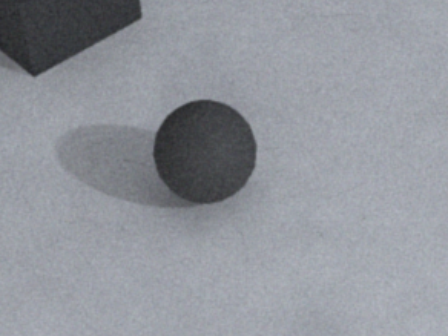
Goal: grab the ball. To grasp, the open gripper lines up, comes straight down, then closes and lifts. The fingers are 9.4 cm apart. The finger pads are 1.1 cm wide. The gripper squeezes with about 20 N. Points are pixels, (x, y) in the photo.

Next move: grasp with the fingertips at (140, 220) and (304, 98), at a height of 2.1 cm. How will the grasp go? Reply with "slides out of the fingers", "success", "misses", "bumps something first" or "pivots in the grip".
success
